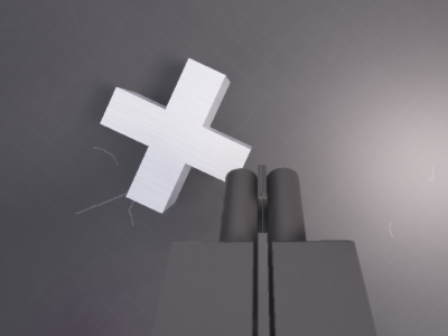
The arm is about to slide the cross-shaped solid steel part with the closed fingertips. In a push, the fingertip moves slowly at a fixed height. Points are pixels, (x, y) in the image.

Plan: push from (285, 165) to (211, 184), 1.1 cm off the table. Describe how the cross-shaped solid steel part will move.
It slides, and turns clockwise by about 30° (seen from above).
